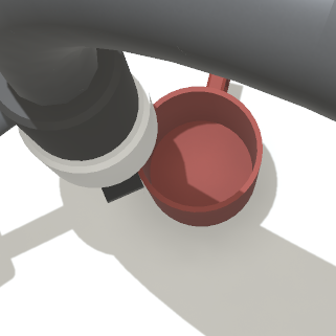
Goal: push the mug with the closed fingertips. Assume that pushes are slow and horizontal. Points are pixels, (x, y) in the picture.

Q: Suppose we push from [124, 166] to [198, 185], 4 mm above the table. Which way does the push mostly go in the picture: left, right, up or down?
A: right

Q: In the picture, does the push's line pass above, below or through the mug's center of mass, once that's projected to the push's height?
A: Below it

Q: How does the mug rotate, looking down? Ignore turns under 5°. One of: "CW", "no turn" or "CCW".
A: CCW
